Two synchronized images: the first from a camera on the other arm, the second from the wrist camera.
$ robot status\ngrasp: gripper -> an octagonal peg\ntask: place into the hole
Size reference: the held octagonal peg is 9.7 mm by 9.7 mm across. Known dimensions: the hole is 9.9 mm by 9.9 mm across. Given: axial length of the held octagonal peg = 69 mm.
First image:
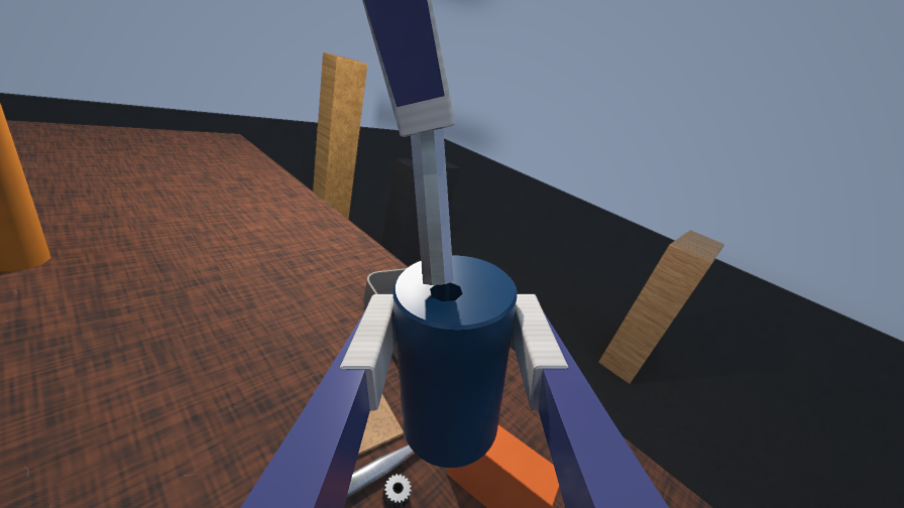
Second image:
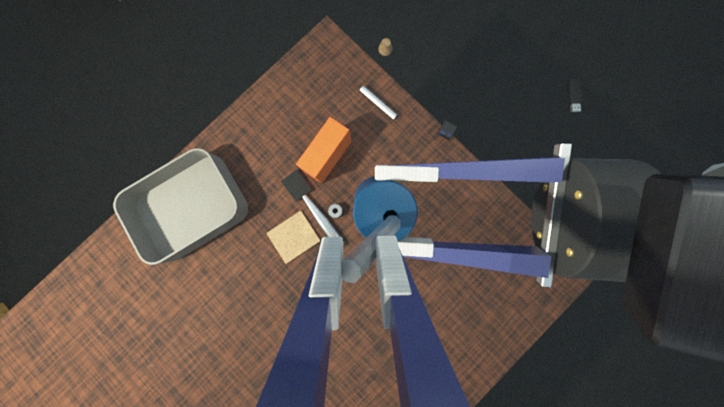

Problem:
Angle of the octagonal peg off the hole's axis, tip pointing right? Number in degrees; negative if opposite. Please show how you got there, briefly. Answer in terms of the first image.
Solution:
Tip at (438, 281)
30 mm back along its center line: (431, 185)
If it were straight, that would be at (438, 191)
The difference has a component of 8.7 px left
At about 3.45 px/mm, that's 8.7 / 3.45 = 2.5 mm
Its tail end leans asin(2.5 / 30) = 5° that way, so its tip points right
Answer: 5
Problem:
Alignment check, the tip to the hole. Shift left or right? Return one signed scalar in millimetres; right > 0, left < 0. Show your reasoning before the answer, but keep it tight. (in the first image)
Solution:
Tip at (438, 281), hole at (446, 291)
Gap along the axis ≈ 4.4 mm
Pushed straight in, it lands at (438, 292)
Its miss has a component of 8.1 px left
Scale that way ≈ 3.07 px/mm
Offset = 8.1 / 3.07 = 2.6 mm
Answer: 2.6
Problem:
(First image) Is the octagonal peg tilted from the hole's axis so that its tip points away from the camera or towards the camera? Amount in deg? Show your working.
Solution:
If it were straight, the octagonal peg would be seen about 55° from end-on
It's seen about 77° from end-on
Its tail end leans 77 - 55 = 22° away from the camera, so its tip points towards the camera
Answer: towards, 22°
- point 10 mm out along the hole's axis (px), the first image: (446, 265)
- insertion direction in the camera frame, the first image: [-0.03, 0.86, 0.50]
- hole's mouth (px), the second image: (391, 217)
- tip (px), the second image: (392, 223)
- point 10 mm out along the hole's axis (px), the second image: (392, 220)
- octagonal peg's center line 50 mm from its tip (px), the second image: (365, 253)
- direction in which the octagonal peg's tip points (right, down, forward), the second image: [0.35, -0.21, 0.91]
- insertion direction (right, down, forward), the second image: [-0.02, -0.14, 0.99]
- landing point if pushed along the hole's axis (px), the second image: (392, 221)
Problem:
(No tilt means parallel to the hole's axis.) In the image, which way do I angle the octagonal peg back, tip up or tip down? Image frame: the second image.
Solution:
Tip down
